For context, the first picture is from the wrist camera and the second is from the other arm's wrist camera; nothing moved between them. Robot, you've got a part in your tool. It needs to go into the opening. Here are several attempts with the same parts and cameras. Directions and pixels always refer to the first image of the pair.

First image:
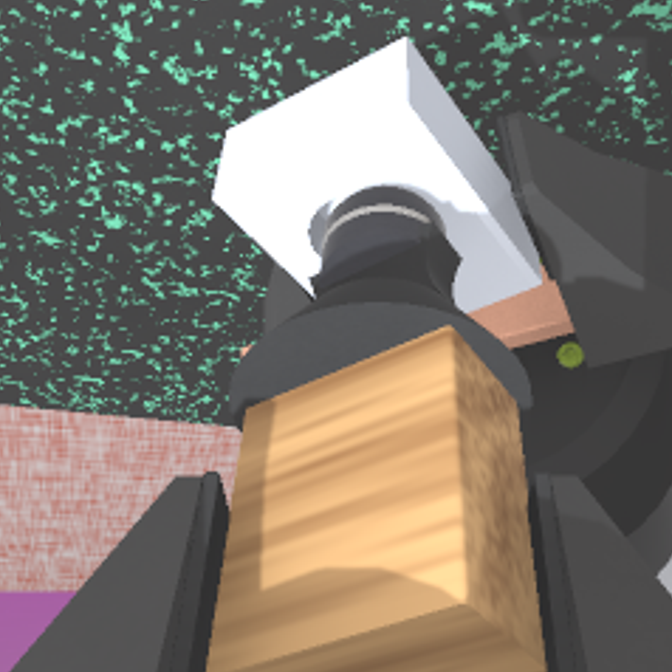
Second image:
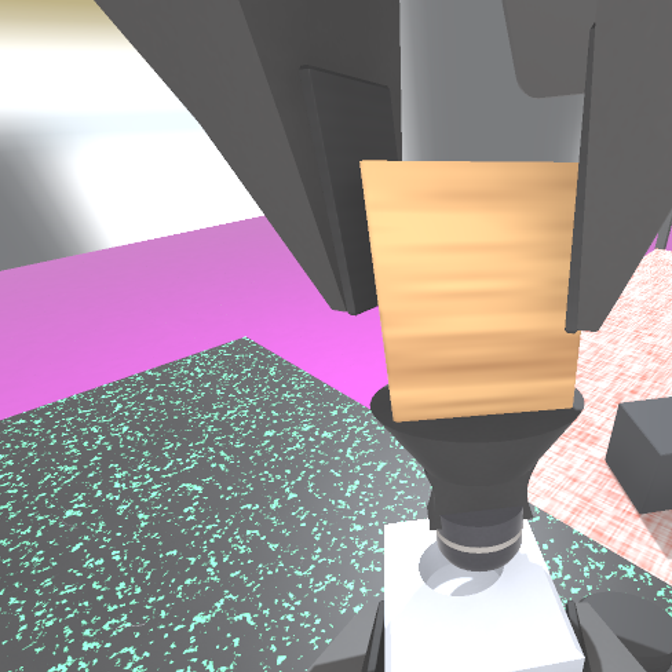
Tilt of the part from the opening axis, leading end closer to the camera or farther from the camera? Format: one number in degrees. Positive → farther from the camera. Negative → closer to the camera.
4
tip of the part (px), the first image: (385, 227)
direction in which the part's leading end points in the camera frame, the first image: [-0.01, -0.66, 0.75]

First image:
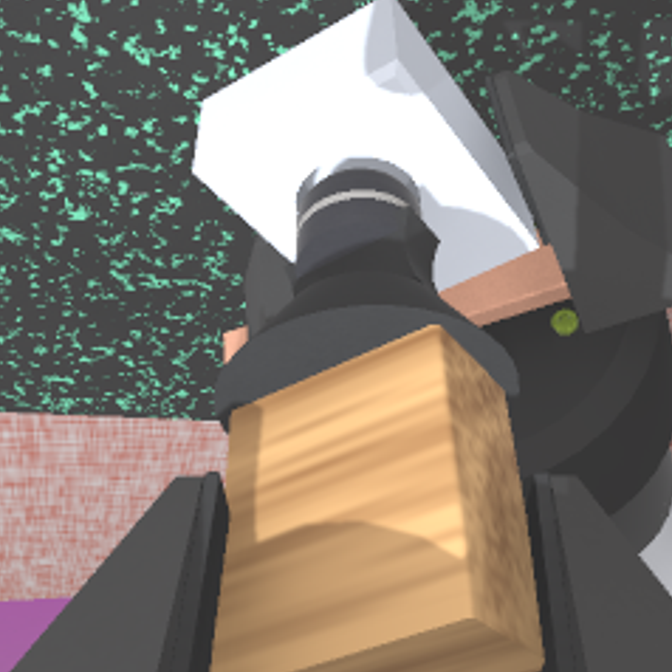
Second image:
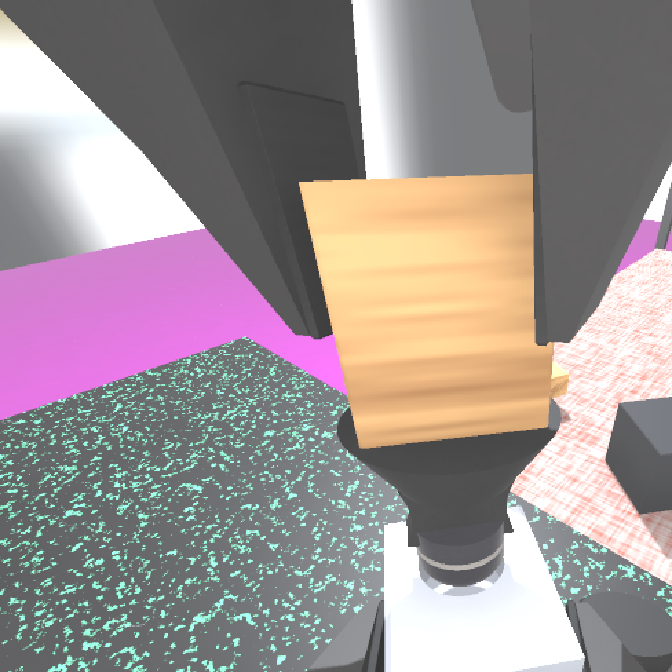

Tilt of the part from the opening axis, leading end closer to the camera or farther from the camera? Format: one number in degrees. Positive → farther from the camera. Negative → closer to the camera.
0
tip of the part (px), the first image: (359, 208)
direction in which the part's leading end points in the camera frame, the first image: [-0.08, -0.71, 0.70]

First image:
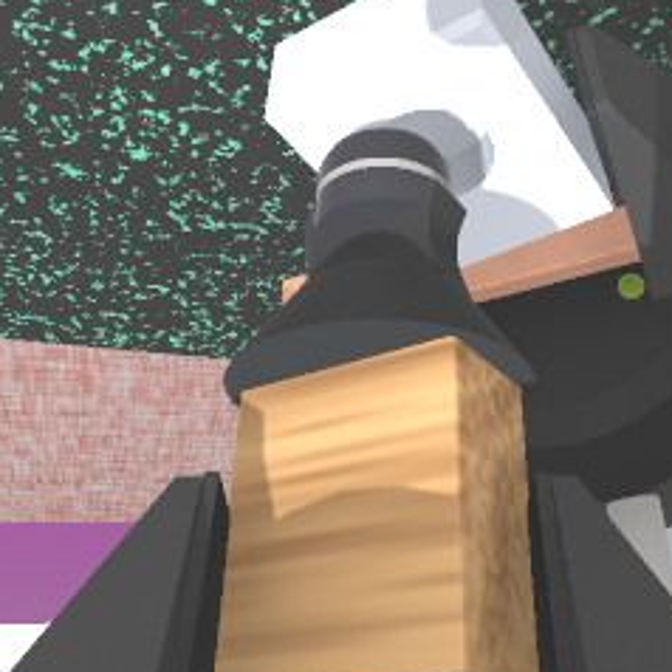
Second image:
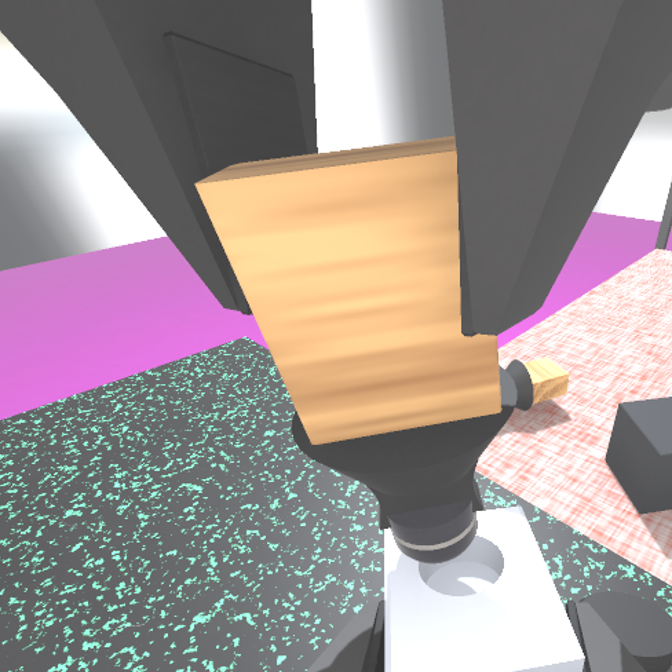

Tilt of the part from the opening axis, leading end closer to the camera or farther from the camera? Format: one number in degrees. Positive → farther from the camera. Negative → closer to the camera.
-8
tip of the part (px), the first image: (384, 164)
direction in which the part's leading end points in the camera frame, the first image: [-0.01, -0.84, 0.55]

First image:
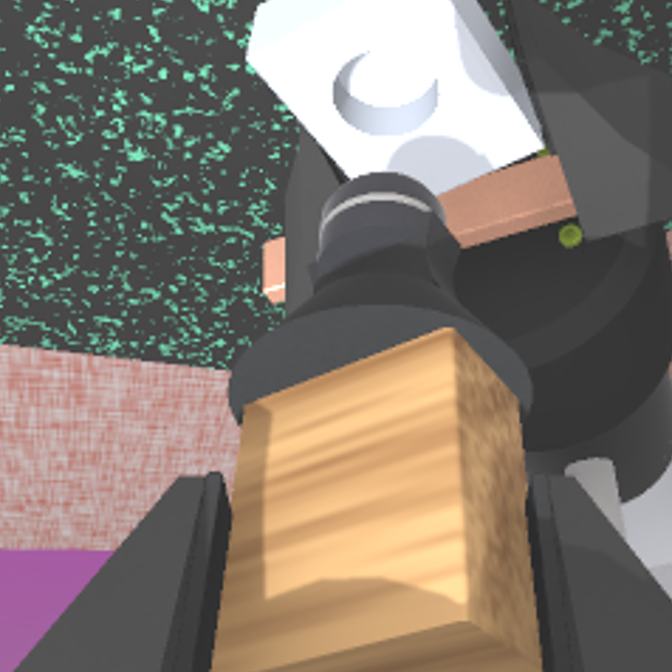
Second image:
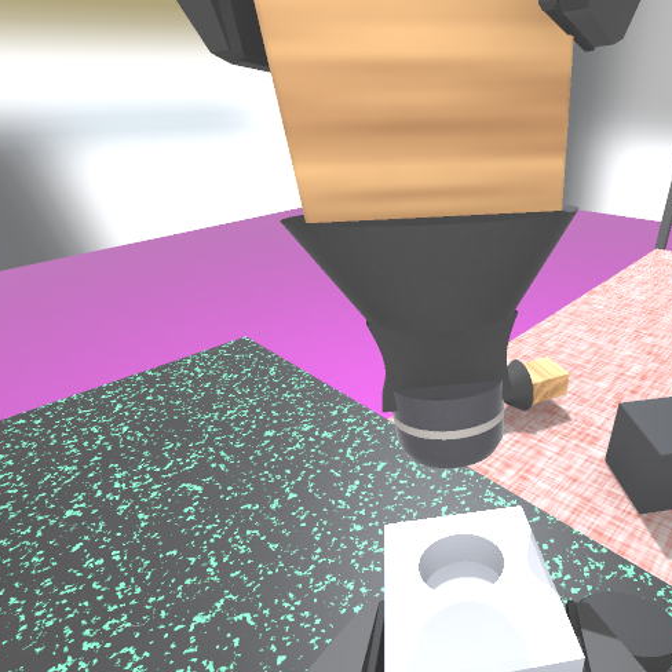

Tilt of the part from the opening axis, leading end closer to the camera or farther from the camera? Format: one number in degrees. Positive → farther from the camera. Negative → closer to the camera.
0
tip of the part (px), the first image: (384, 212)
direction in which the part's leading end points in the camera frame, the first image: [-0.02, -0.70, 0.71]

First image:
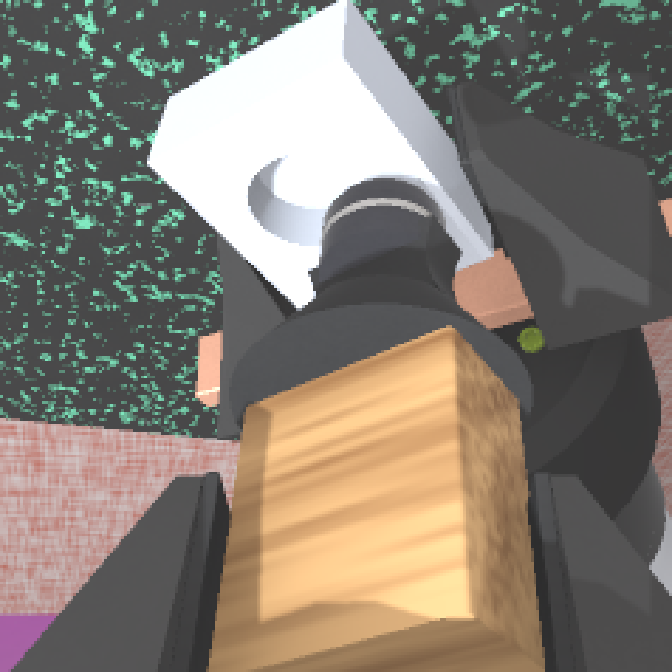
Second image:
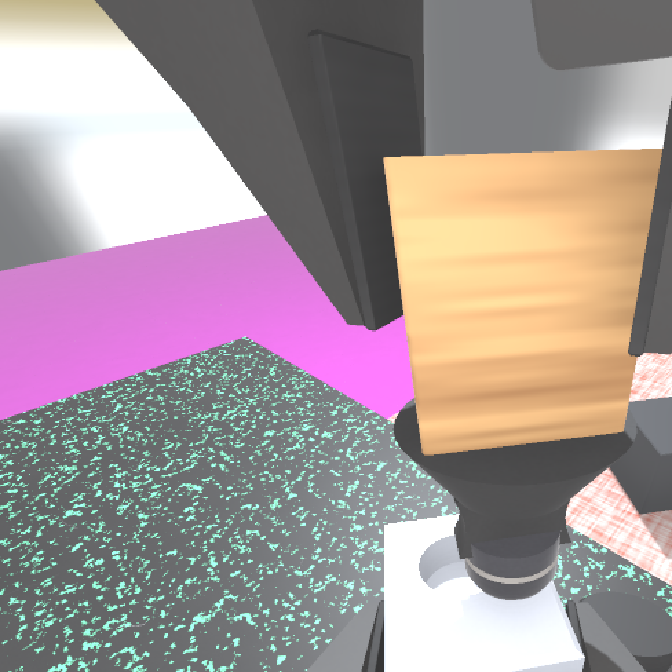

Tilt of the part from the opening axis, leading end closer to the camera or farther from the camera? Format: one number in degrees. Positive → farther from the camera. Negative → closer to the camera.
0
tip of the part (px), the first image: (384, 218)
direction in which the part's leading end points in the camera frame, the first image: [-0.02, -0.68, 0.73]
